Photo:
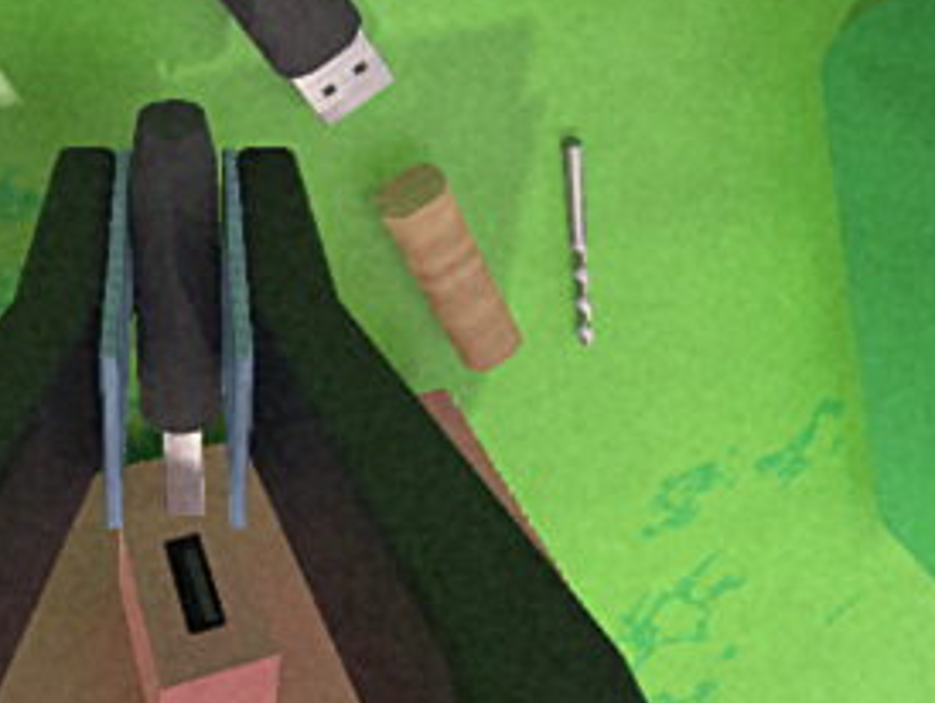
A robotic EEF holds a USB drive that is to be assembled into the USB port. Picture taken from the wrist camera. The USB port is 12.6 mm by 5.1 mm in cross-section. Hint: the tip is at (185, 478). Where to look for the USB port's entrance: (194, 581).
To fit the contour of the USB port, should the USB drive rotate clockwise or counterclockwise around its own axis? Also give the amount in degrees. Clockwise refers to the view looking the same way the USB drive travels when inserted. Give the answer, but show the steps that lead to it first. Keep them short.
Across its tip, its midline runs from (167, 478) to (203, 477)
Matched to the USB port, that would run from (167, 482) to (202, 474)
So it's rolled about 16° clockwise
Final answer: Counterclockwise, 16 degrees
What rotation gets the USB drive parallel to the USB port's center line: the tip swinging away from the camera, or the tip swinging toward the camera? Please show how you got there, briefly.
Tip at (185, 478)
30 mm back along its center line: (176, 263)
If it were straight, that would be at (187, 296)
The difference has a component of 36.5 px away from the camera
At about 6.44 px/mm, that's 36.5 / 6.44 = 5.7 mm
Its back end leans asin(5.7 / 30) = 11° that way, so its tip points toward the camera
Final answer: Away
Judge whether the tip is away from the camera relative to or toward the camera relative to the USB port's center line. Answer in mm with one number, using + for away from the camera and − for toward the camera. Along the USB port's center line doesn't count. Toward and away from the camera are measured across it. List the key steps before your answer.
Tip at (185, 478), USB port at (194, 581)
Gap along the axis ≈ 16.8 mm
Pushed straight in, it lands at (184, 565)
Its miss has a component of 15.6 px away from the camera
Scale that way ≈ 7.66 px/mm
Offset = 15.6 / 7.66 = 2.0 mm
Final answer: +2.0
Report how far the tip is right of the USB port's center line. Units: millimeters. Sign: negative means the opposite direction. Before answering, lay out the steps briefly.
Tip at (185, 478), USB port at (194, 581)
Gap along the axis ≈ 16.8 mm
Pushed straight in, it lands at (184, 565)
Its miss has a component of 10.5 px left
Scale that way ≈ 7.7 px/mm
Offset = 10.5 / 7.7 = 1.4 mm
Final answer: -1.4
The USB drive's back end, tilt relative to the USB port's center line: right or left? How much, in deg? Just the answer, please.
Left, 3 degrees
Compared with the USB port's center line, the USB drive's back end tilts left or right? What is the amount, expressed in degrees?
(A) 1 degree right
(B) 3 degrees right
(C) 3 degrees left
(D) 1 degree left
C
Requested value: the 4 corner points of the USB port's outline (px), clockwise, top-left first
(162, 541), (198, 531), (228, 625), (189, 636)
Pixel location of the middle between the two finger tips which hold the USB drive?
(176, 223)
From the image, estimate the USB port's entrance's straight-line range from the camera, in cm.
15.9 cm
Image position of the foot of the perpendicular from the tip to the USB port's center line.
(195, 493)
